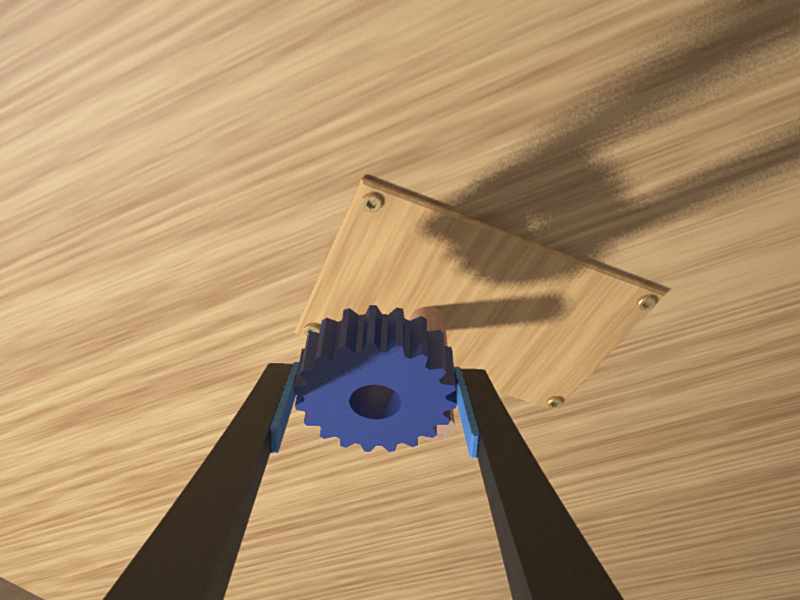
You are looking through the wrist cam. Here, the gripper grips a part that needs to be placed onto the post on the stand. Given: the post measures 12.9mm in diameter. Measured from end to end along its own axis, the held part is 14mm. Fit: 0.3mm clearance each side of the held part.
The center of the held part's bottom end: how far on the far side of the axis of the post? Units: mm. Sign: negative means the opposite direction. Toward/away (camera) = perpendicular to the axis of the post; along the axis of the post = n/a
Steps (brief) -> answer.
Leading end at (377, 363), post at (433, 428)
Gap along the axis ≈ 0.7 mm
Pushed straight on, it lands at (377, 361)
Its miss has a component of 67.6 px closer to the camera
Scale that way ≈ 2.25 px/mm
Offset = 67.6 / 2.25 = 30.0 mm
=> -30.0
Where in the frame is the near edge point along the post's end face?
(434, 415)
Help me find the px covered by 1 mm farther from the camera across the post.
2.0
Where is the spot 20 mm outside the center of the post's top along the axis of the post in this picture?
(437, 486)
